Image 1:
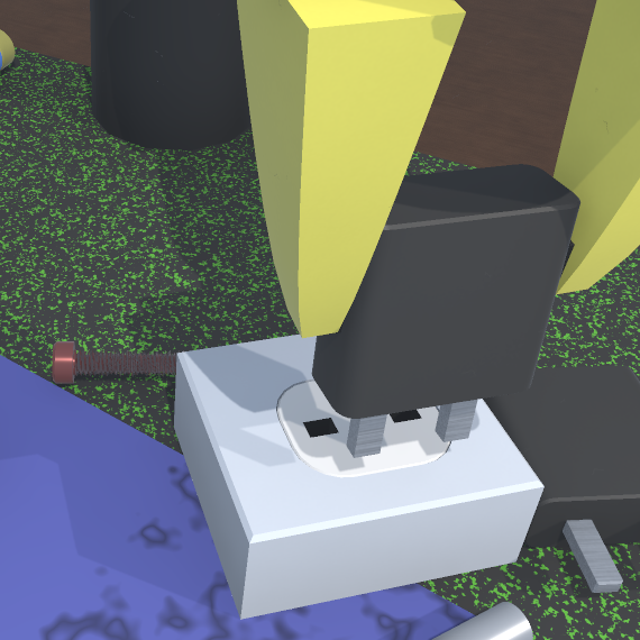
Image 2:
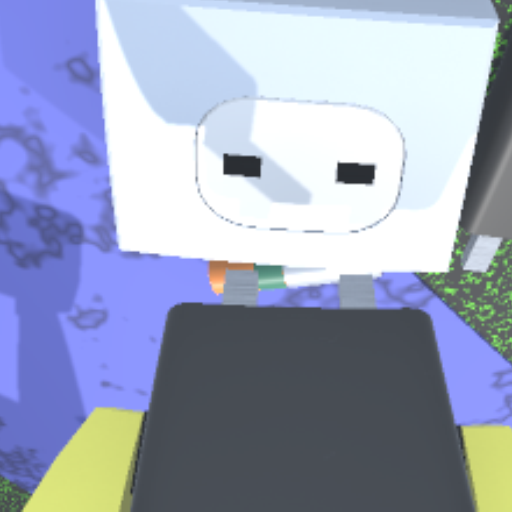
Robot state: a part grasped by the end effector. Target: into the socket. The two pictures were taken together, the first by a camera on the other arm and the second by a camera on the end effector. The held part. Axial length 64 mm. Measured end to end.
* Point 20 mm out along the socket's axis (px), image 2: (294, 240)
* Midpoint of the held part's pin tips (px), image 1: (407, 443)

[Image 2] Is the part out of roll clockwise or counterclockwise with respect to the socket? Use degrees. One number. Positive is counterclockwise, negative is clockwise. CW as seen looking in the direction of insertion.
1
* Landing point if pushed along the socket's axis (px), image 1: (399, 477)
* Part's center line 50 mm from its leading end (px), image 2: (301, 488)
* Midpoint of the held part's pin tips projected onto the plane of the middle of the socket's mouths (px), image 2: (300, 239)
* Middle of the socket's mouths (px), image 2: (298, 170)
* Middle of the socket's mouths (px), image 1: (362, 420)
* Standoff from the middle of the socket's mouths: 11 mm
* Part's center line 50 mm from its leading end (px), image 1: (445, 254)

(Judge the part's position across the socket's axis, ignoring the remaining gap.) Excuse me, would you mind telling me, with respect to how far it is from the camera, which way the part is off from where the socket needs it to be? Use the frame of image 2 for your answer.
Too far from the camera

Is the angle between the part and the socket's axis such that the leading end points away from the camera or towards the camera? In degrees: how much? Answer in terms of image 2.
Away, 6 degrees

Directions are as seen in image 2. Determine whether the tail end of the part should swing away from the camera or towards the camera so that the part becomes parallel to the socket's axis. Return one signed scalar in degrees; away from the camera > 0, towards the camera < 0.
6

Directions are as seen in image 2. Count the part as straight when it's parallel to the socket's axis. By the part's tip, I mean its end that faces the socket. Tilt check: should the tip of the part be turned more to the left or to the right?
right

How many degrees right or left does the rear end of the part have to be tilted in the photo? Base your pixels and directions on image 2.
2° left.
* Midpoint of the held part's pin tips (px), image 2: (298, 278)
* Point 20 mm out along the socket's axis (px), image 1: (374, 360)
